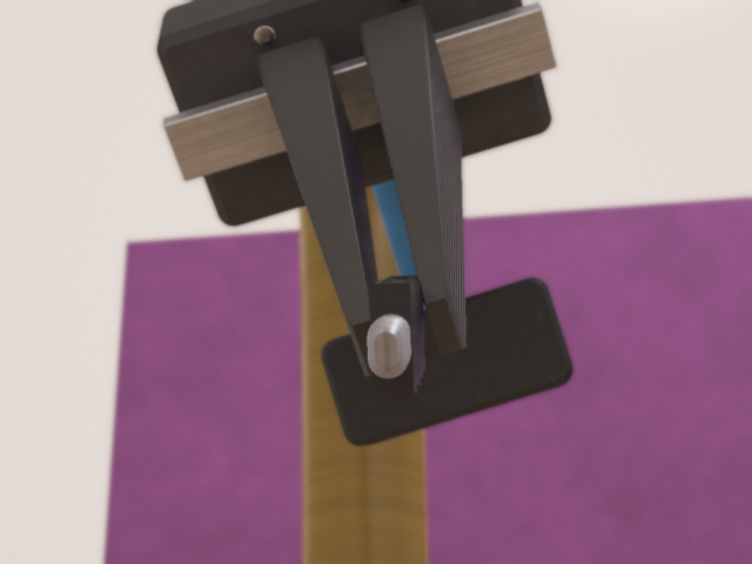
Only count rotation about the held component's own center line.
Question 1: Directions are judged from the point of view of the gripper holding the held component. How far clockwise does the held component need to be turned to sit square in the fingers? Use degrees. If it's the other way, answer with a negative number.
15.0

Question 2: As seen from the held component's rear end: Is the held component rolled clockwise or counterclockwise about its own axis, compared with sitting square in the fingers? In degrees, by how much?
15.0 deg counterclockwise

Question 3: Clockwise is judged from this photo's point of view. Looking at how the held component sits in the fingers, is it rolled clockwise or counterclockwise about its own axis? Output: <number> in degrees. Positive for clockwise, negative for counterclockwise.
15.0

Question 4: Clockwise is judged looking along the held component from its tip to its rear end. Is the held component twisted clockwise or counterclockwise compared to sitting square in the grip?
clockwise
